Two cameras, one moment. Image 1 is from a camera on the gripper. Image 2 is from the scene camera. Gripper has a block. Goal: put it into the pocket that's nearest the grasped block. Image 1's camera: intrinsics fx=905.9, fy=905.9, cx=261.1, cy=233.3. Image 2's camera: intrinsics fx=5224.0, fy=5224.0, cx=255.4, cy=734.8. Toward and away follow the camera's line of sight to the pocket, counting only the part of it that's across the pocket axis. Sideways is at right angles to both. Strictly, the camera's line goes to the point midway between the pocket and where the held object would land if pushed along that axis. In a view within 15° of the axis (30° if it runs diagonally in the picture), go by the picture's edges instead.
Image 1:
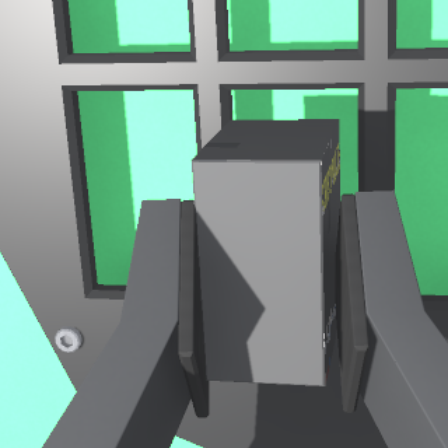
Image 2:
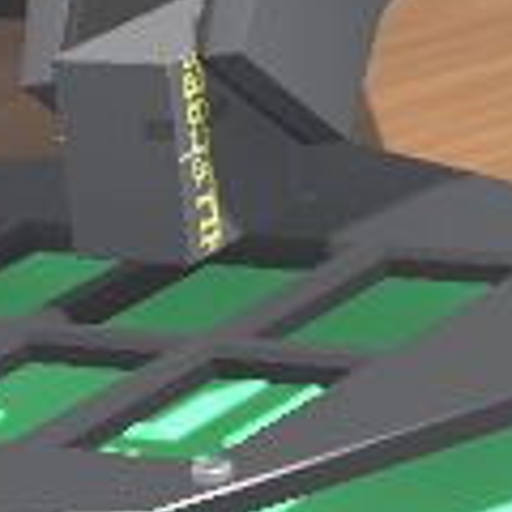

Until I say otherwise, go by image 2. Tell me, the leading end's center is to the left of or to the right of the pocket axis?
right

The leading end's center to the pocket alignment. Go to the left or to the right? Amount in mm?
left, 1 mm

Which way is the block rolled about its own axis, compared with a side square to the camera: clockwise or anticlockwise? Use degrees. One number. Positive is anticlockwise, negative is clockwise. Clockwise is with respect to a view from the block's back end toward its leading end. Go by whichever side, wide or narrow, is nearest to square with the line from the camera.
-33

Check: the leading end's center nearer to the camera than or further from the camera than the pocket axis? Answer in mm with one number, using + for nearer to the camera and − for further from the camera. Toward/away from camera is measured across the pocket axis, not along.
-1

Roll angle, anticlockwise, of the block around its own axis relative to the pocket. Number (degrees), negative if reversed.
0
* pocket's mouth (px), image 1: (294, 199)
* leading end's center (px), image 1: (287, 217)
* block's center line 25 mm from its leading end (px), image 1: (260, 277)
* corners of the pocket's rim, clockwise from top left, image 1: (226, 91), (357, 90), (358, 301), (237, 297)
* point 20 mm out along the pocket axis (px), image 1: (274, 239)
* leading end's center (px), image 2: (200, 226)
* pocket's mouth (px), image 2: (201, 281)
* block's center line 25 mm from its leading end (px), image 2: (178, 27)
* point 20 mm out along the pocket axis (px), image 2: (184, 124)
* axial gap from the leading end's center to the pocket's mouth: 7 mm
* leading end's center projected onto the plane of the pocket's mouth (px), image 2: (206, 279)
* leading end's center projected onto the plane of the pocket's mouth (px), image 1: (293, 205)
